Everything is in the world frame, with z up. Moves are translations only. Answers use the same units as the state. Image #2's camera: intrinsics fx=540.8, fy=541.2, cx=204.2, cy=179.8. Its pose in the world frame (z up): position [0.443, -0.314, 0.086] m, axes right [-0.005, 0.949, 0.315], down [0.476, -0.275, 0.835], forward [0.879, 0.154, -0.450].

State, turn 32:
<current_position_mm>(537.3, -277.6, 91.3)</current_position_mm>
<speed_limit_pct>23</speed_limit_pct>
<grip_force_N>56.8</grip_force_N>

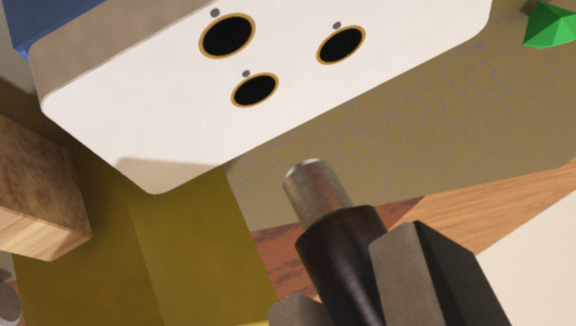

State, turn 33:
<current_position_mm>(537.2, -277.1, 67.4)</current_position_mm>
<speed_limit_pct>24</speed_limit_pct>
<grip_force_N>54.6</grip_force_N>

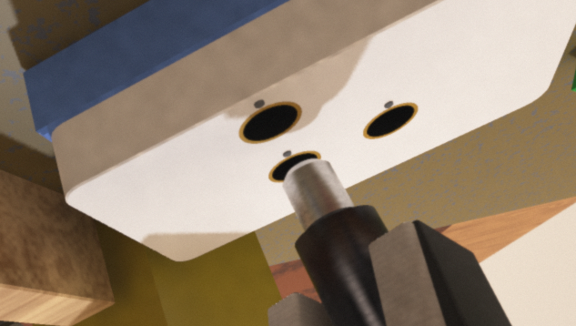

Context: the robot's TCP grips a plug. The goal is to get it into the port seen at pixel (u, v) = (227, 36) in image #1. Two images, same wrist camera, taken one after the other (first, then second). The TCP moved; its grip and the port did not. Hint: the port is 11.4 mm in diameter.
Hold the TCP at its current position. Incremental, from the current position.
(0.0, 0.0, 0.0)

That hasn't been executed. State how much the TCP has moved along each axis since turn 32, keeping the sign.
(-0.1, 0.5, -23.9)

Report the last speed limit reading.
24%
